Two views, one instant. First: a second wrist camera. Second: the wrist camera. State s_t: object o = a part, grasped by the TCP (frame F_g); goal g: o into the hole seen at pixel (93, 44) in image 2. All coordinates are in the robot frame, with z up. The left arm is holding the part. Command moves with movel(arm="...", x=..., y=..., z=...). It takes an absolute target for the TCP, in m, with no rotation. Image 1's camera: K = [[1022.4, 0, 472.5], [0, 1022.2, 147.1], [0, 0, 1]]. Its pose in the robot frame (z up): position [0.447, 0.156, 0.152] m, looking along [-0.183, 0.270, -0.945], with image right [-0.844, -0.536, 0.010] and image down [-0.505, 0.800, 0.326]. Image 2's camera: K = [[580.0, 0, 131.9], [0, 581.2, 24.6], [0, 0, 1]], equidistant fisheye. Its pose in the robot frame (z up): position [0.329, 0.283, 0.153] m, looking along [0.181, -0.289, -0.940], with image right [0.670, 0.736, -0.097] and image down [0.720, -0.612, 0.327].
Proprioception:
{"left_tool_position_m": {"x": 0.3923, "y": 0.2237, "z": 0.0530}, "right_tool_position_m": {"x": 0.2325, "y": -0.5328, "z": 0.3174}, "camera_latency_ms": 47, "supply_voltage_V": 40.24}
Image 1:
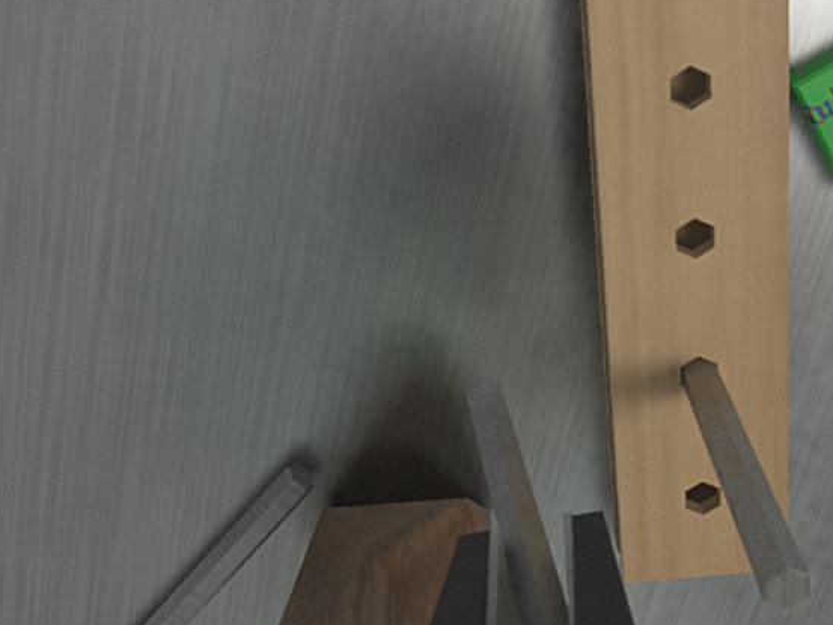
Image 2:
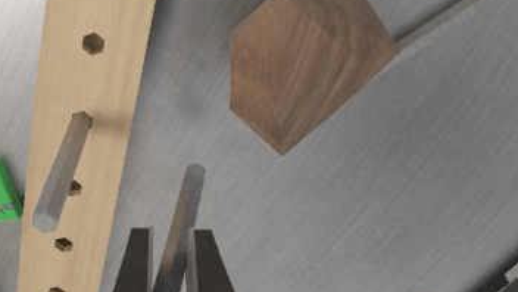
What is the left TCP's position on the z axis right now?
0.0530 m
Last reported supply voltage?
40.24 V
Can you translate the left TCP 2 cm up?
movel(arm="left", x=0.3923, y=0.2237, z=0.0730)
